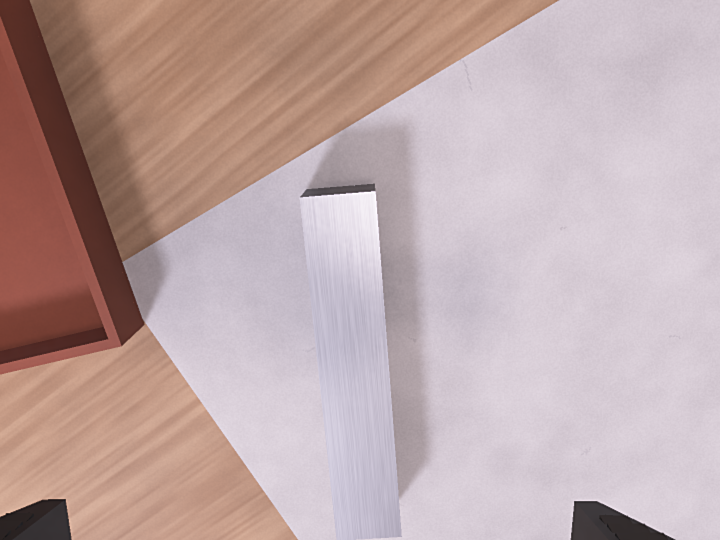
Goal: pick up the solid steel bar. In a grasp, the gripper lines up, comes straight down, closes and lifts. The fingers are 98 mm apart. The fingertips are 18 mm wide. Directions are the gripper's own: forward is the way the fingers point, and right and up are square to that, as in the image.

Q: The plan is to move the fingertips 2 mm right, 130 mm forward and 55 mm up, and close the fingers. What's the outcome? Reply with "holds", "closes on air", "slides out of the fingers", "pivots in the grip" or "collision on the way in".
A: pivots in the grip

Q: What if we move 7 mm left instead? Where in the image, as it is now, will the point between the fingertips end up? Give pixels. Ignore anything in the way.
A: (283, 539)

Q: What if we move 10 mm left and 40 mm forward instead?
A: (293, 435)
